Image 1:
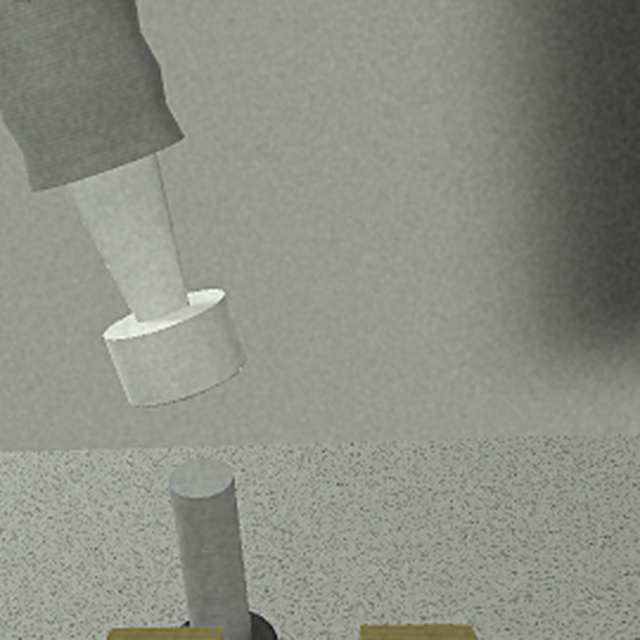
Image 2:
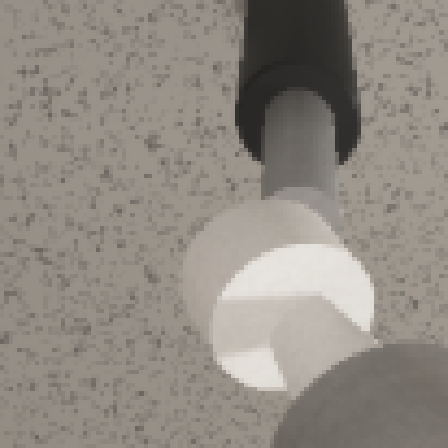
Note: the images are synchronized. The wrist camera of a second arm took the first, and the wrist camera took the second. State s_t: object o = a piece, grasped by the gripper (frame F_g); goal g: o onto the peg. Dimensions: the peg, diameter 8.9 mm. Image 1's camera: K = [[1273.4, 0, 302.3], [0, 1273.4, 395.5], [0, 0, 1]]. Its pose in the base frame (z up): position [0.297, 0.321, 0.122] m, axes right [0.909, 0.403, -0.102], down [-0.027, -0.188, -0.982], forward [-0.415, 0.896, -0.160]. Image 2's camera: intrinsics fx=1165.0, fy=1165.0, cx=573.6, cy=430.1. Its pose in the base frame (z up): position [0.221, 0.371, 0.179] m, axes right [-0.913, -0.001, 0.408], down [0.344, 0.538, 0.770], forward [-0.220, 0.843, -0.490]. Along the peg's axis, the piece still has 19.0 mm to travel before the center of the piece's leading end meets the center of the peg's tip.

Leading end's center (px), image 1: x=188, y=380
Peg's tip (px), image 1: x=200, y=477
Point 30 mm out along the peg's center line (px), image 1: x=175, y=282
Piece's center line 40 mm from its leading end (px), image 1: x=70, y=64
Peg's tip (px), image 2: x=301, y=223
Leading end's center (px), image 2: x=260, y=270
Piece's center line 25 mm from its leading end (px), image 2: x=366, y=419
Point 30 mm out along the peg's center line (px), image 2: x=303, y=366
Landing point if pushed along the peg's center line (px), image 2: x=264, y=189
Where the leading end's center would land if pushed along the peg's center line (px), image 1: x=204, y=501
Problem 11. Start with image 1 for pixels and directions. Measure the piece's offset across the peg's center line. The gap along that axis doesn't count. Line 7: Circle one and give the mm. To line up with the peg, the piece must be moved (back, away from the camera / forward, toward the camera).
Back, away from the camera, 5.5 mm
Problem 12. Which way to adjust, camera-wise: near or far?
Far.
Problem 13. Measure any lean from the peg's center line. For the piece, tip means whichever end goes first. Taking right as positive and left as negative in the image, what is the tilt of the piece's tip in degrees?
12°
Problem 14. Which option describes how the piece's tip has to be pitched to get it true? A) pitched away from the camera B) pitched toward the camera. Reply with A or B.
A
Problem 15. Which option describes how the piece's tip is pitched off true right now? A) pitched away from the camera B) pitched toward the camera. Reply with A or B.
B
